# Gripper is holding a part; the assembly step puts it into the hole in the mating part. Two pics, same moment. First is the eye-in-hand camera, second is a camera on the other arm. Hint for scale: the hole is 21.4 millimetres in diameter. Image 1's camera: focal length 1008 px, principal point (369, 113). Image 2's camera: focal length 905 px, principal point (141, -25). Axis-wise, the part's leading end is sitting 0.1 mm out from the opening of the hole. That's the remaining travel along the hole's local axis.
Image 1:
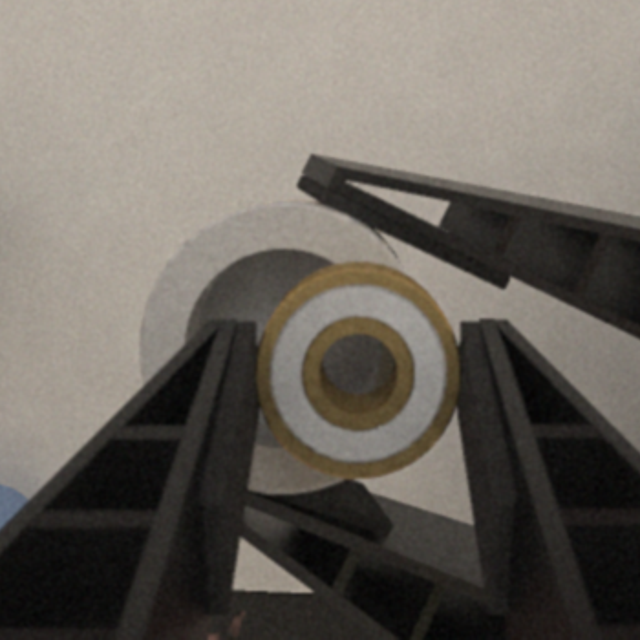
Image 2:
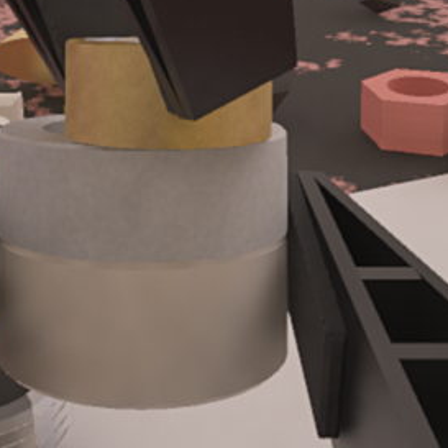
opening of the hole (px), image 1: (282, 347)
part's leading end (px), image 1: (358, 357)
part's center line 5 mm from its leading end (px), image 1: (358, 365)
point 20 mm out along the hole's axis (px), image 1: (265, 384)
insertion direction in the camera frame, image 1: [-0.01, 0.07, 1.00]
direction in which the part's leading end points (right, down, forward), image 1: [-0.01, 0.07, 1.00]
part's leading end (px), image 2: (167, 134)
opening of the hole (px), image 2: (141, 126)
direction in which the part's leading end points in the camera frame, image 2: [0.00, 1.00, -0.05]
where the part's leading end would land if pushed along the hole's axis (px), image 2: (167, 135)
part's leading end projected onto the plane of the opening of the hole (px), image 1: (358, 356)
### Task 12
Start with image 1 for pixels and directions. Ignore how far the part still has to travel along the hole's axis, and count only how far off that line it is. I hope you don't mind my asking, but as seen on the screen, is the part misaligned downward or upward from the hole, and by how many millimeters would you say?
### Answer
Downward, 1.0 mm
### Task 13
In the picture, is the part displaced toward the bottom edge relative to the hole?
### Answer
Yes
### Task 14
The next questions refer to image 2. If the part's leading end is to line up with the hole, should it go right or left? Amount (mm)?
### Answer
left, 2.8 mm
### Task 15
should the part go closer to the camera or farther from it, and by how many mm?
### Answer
farther from the camera, 7.8 mm
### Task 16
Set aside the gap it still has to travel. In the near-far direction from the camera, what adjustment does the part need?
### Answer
Move it farther from the camera.
